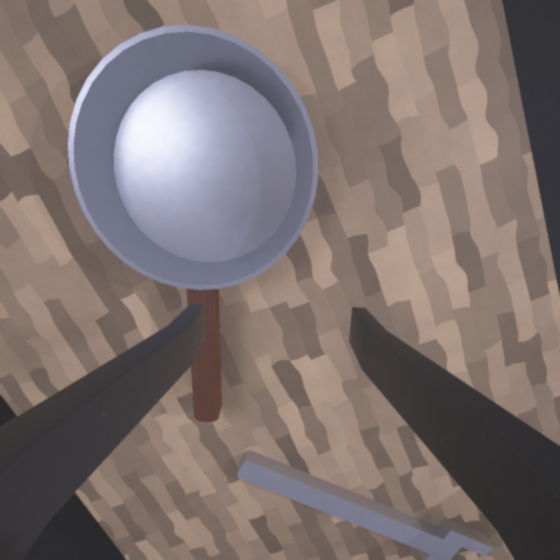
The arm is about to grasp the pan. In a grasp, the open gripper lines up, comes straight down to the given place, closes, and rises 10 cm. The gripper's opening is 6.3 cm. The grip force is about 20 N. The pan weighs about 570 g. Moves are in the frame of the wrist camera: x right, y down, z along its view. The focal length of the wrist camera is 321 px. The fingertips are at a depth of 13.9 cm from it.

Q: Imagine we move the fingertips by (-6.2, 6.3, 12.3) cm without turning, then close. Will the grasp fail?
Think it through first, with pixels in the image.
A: Open fingertips: (163, 379) and (240, 380)
Their height above the table: 3.8 cm
Way in: clear.
Between the pads: nothing. They close 0.5 cm short of it.
Answer: Yes.
